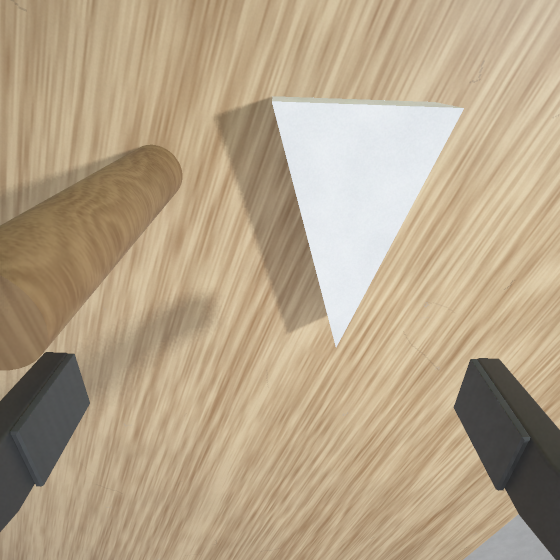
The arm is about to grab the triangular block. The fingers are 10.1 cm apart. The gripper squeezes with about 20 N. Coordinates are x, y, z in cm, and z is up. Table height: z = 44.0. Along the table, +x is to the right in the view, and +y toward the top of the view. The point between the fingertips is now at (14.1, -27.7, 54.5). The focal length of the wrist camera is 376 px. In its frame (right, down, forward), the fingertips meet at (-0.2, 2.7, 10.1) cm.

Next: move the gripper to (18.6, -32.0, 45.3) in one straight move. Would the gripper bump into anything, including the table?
No.

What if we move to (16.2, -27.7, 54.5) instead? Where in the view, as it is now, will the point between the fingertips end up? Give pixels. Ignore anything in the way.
(349, 380)

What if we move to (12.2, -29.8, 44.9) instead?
(238, 277)
